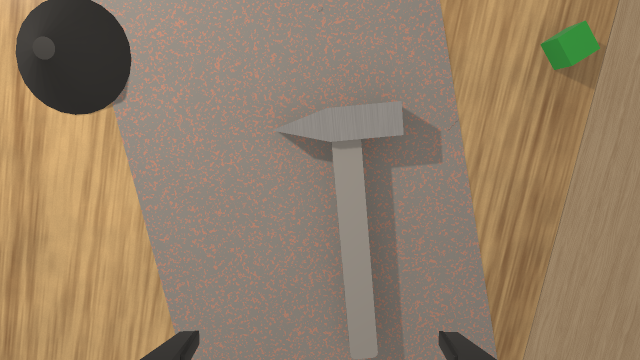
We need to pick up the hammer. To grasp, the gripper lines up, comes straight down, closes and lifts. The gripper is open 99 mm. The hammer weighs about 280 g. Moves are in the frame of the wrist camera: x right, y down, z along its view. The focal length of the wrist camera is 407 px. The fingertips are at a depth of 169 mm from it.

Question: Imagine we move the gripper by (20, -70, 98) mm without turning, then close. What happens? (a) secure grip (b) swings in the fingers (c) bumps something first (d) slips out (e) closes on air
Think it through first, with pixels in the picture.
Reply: Open fingertips: (274, 172) and (425, 173)
Their height above the table: 22 mm
Way in: clear.
Between the pads: nothing. They close 6 mm short of it.
Answer: e

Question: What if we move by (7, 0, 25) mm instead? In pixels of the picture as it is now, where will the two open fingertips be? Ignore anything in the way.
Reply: (228, 316) and (436, 317)

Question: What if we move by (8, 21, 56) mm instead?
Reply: (243, 336) and (422, 336)

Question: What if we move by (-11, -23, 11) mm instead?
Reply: (183, 274) and (406, 274)

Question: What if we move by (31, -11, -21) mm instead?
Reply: (269, 329) and (541, 329)
